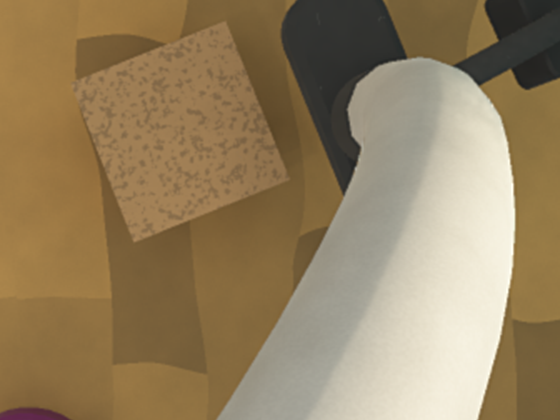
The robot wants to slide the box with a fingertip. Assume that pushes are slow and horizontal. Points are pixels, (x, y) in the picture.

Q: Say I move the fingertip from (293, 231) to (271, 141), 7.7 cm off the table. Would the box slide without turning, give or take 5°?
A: No.

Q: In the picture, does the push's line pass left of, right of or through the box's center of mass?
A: Right of it

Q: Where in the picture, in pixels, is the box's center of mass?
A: (178, 134)

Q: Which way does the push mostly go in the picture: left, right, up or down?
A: up
